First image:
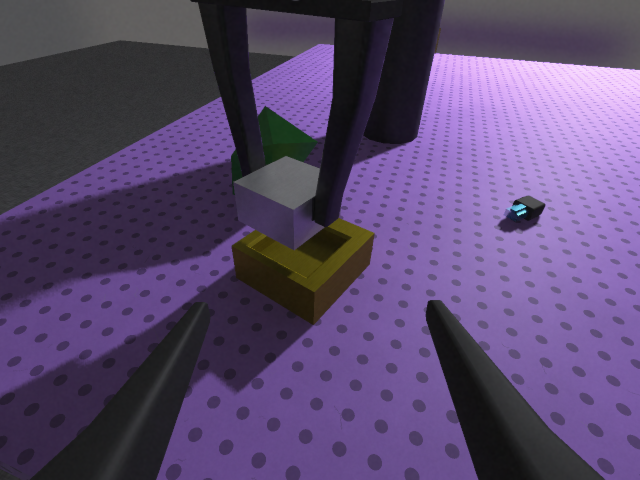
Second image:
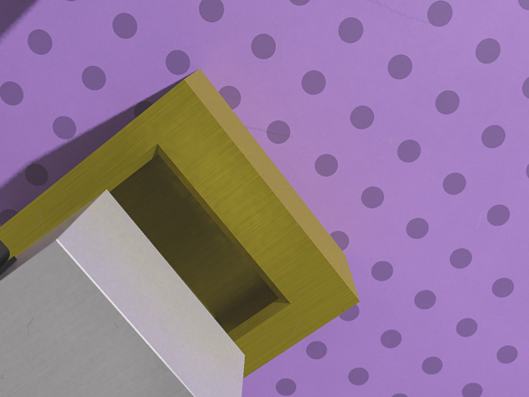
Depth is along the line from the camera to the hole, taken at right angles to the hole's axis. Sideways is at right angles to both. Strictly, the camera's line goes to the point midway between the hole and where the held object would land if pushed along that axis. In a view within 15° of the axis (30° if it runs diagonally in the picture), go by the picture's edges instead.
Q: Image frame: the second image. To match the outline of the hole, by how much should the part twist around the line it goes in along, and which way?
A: Anticlockwise, 2°.

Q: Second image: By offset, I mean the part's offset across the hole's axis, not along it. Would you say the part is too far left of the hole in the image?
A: Yes

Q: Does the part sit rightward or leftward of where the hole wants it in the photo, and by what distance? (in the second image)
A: Leftward, 5.2 mm

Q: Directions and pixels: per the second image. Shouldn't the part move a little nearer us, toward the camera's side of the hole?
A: Yes
